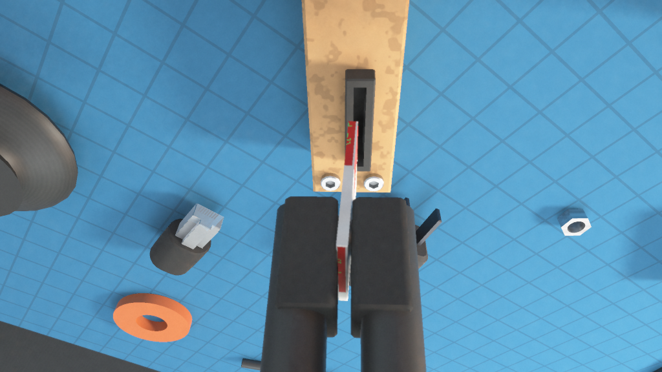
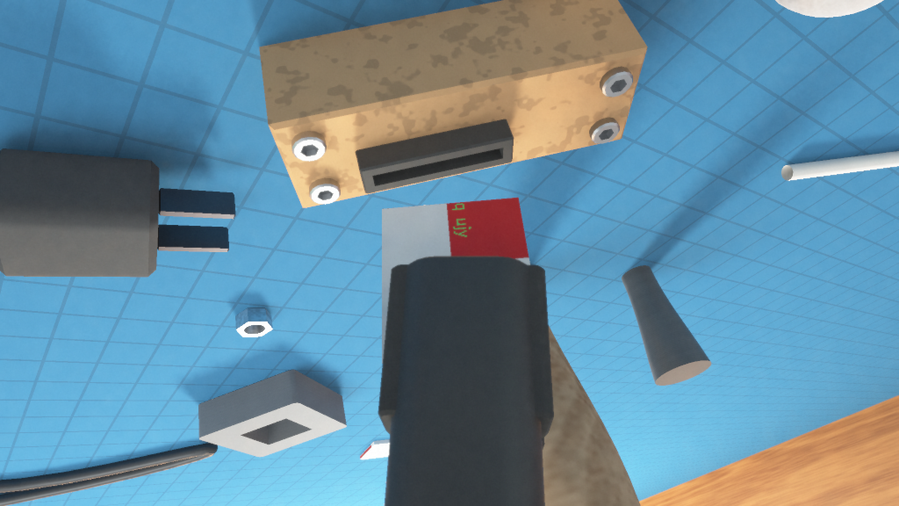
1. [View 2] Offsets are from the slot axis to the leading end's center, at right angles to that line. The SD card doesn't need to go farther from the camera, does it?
Yes, it does.
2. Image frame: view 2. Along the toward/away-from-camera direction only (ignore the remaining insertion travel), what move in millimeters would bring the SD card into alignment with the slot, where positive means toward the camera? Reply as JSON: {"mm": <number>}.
{"mm": -1.6}
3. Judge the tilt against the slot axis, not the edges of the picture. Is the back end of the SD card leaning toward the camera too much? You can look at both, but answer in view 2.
Yes
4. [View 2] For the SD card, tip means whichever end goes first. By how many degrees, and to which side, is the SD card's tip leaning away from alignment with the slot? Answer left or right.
9 degrees, right
